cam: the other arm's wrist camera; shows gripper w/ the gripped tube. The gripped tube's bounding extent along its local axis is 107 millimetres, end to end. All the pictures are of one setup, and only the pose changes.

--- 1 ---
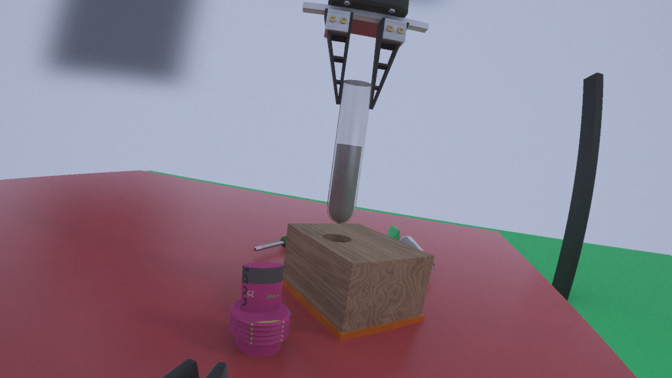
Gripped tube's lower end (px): (339, 223)
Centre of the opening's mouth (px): (337, 238)
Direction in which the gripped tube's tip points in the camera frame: [-0.13, 0.98, 0.11]

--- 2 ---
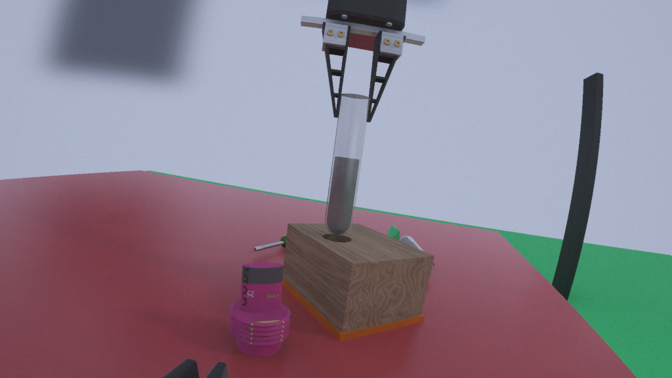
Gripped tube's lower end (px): (336, 234)
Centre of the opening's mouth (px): (337, 238)
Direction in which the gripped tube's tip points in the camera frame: [-0.13, 0.98, 0.11]

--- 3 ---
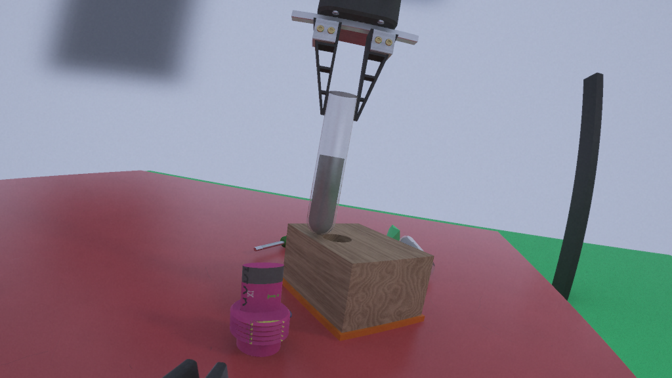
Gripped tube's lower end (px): (318, 234)
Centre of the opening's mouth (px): (337, 238)
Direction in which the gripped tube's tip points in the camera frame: [-0.17, 0.98, 0.10]

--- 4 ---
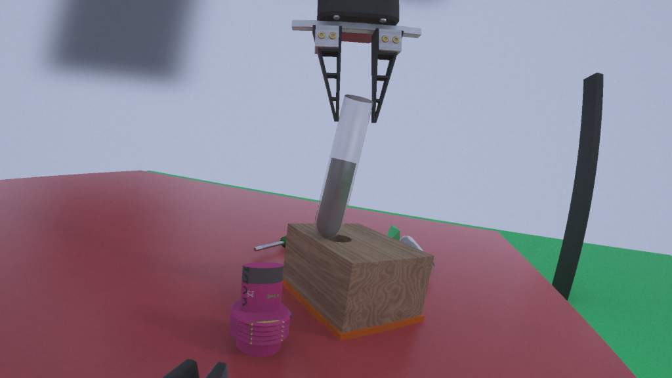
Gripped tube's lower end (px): (325, 237)
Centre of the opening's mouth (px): (337, 238)
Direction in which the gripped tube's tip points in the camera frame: [-0.23, 0.97, 0.10]
